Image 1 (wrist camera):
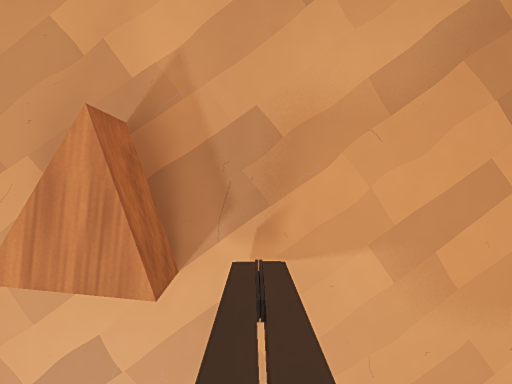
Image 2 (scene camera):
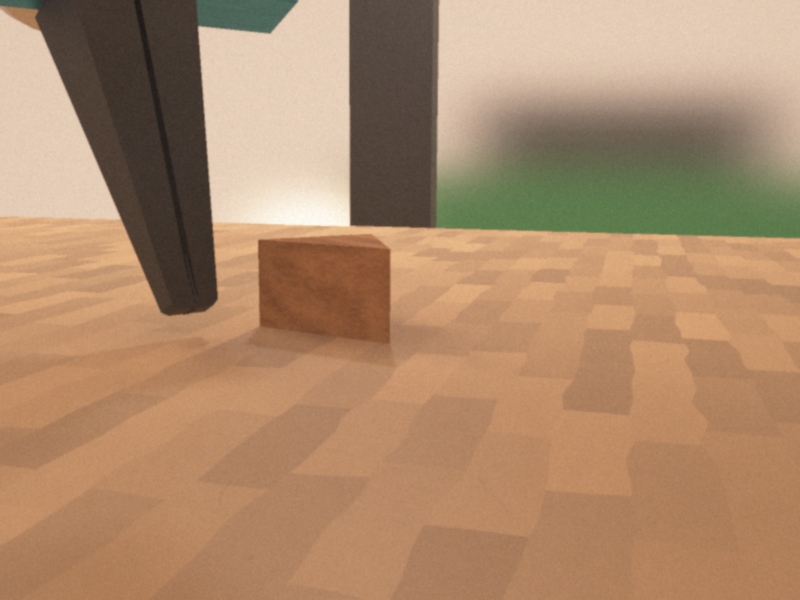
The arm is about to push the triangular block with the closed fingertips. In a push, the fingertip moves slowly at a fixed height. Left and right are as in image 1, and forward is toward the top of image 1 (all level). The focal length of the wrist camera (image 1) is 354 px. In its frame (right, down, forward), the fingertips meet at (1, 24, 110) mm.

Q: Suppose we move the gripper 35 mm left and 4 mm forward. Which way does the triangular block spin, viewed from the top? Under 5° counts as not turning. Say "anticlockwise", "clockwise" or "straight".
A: clockwise
